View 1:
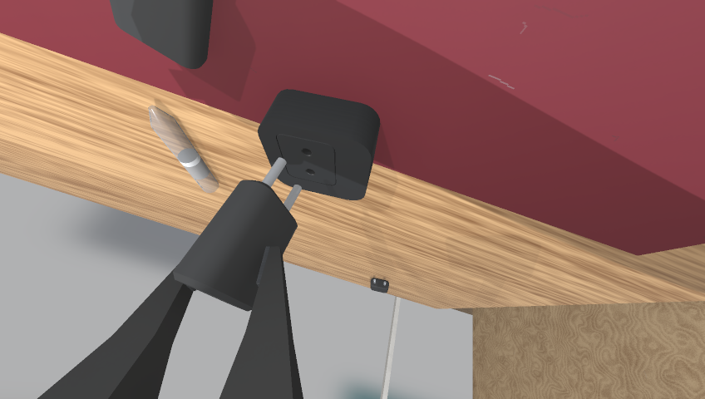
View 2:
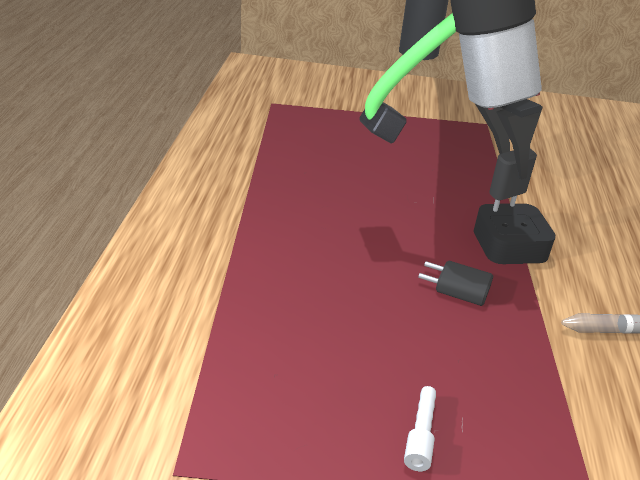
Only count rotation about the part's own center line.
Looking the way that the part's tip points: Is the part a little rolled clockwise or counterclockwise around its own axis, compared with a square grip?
counterclockwise
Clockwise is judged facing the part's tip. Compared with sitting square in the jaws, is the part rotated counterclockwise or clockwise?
clockwise
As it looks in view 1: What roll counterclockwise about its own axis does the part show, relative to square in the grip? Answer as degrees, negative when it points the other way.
13.2
